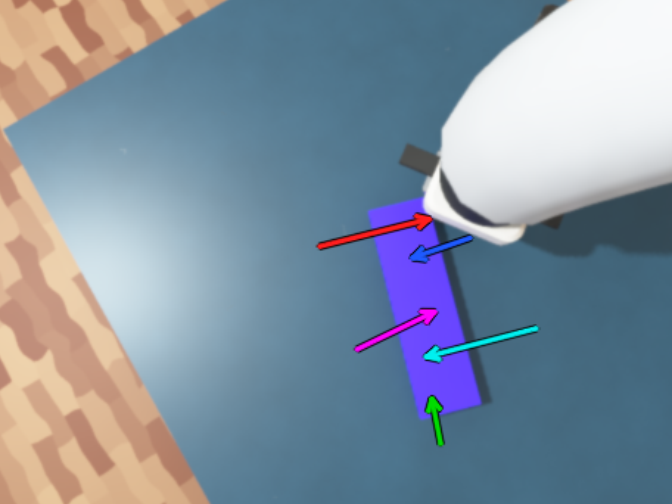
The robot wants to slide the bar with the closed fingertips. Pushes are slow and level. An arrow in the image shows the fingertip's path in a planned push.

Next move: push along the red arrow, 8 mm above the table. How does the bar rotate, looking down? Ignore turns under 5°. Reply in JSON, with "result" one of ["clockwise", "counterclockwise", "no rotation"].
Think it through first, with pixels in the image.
The push goes from (319, 246) to (429, 219).
In the image, it goes mostly right.
The center of mass is at (422, 305).
The push's line passes above the center of mass.
Pushing right, above the center of mass, turns it clockwise.
Answer: {"result": "clockwise"}
